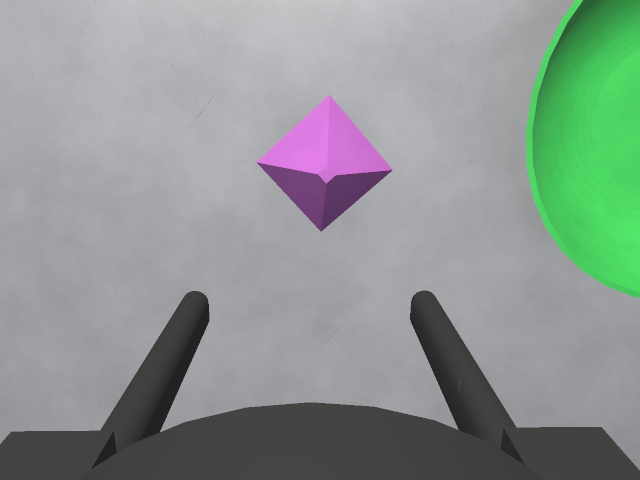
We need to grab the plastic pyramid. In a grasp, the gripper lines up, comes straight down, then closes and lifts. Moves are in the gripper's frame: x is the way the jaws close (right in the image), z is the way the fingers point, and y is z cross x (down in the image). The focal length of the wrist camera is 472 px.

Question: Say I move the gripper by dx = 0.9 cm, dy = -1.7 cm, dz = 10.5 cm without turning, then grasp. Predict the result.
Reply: It slips out of the fingers as they lift.
